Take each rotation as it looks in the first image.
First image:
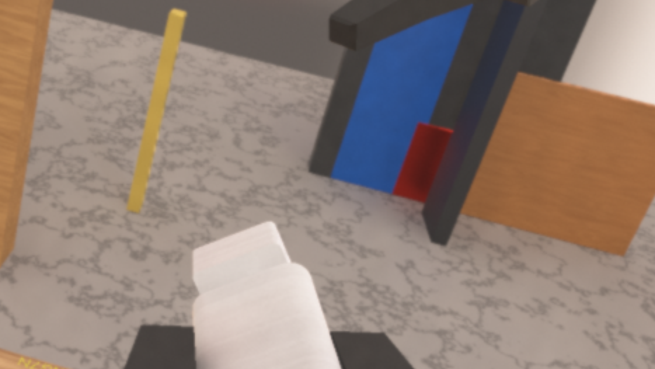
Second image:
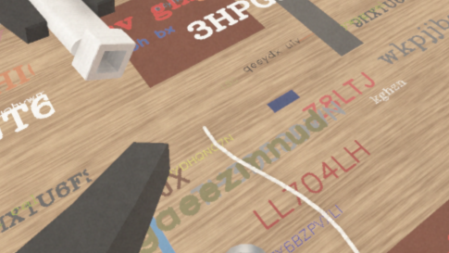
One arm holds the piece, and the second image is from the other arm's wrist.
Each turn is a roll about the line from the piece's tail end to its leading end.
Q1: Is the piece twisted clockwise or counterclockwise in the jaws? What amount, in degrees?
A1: Counterclockwise, 25°
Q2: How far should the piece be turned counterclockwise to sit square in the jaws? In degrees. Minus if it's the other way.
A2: -25
